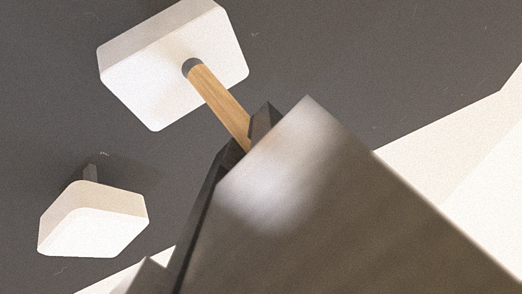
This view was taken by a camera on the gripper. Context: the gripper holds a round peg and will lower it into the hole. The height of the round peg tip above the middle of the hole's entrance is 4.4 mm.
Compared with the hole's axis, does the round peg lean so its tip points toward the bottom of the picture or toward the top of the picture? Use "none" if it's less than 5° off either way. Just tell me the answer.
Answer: Up
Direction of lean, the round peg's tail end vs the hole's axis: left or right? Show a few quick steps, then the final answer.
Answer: Tip at (197, 73)
30 mm back along its center line: (235, 119)
If it were straight, that would be at (222, 108)
The difference has a component of 13.8 px right
At about 2.43 px/mm, that's 13.8 / 2.43 = 5.7 mm
Its tail end leans asin(5.7 / 30) = 11° that way, so its tip points left
=> Right
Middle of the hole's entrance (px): (193, 69)
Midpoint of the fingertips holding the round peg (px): (261, 144)
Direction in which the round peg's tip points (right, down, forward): [-0.61, -0.73, 0.32]
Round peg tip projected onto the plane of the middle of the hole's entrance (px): (195, 69)
